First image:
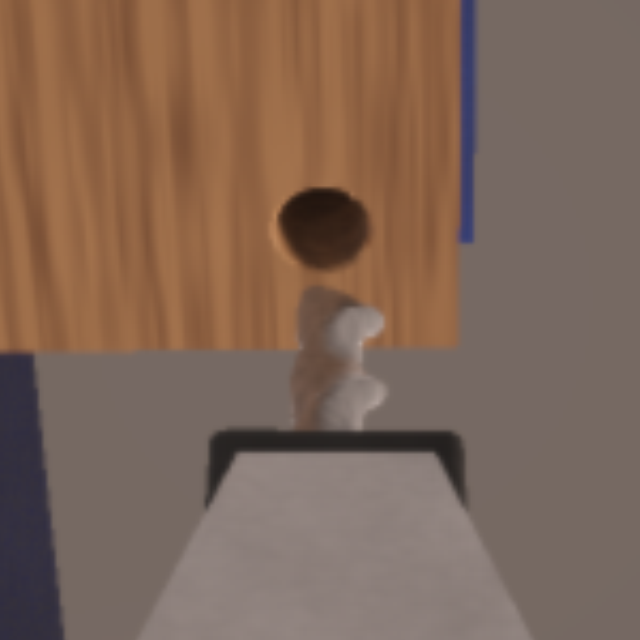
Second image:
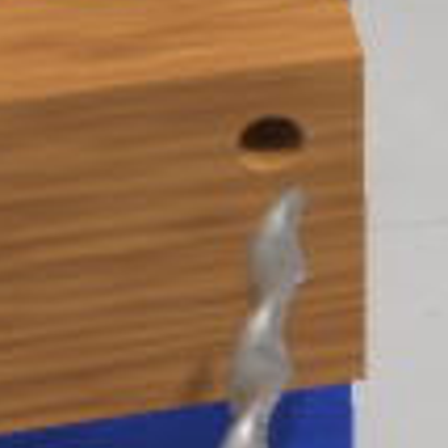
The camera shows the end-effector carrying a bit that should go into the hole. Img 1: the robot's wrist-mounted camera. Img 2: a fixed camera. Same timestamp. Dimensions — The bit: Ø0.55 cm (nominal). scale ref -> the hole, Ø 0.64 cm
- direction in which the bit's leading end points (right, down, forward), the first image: [0.01, -0.28, 0.96]
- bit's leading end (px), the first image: (340,312)
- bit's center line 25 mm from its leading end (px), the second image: (257,390)
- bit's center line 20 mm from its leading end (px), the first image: (337,414)
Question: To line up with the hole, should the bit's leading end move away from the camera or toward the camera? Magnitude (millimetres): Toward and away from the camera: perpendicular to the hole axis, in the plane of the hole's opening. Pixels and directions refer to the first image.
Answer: away, 0.5 mm
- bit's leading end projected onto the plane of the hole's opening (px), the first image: (341,224)
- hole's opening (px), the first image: (321,230)
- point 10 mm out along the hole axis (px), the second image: (288,207)
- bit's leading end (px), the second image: (285,205)
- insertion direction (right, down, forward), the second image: [-0.23, -0.64, 0.73]
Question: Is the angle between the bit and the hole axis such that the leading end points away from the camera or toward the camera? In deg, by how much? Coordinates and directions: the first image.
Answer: away, 16°
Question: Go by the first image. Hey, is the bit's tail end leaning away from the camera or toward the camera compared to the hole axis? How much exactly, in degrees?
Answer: toward, 16°
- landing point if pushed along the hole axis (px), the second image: (266,133)
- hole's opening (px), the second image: (270,143)
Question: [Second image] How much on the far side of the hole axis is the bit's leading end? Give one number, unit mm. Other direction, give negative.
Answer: -1.4
